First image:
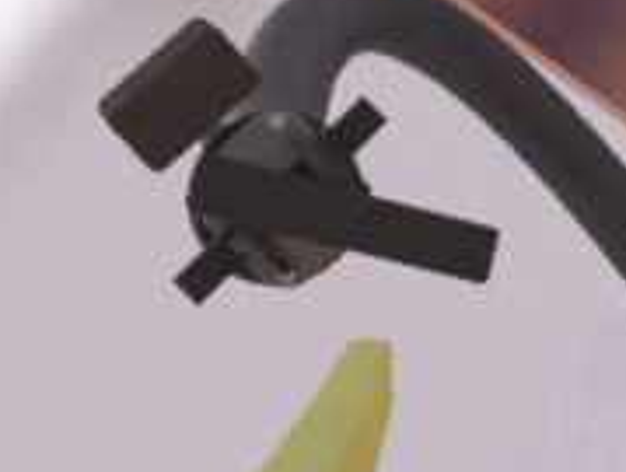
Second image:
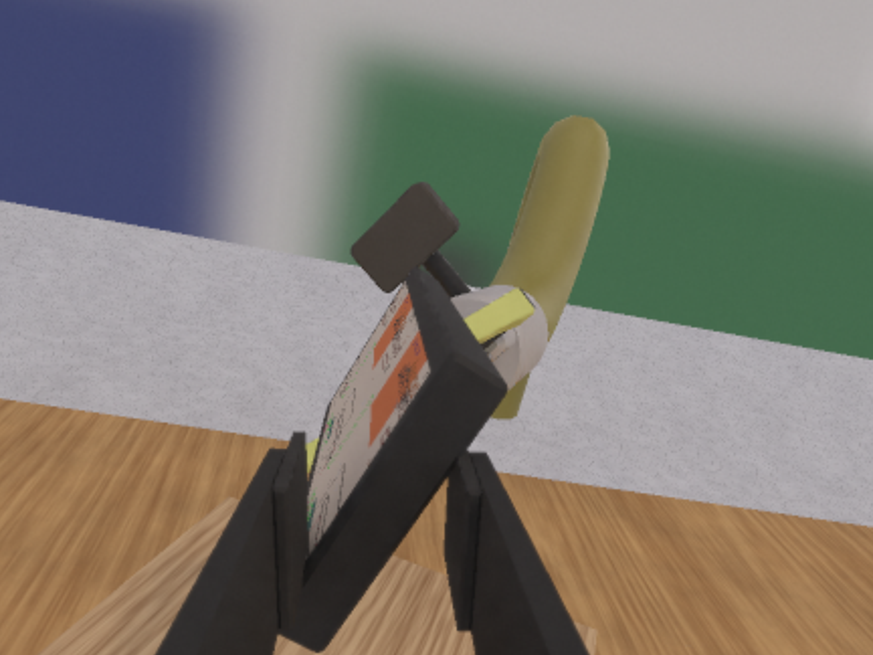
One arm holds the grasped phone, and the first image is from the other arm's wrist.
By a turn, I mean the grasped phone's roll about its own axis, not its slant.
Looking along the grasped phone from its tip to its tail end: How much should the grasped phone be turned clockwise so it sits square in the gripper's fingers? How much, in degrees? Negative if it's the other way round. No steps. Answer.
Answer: 31
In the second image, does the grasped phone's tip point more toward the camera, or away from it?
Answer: Away
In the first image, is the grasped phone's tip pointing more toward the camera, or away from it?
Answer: Toward
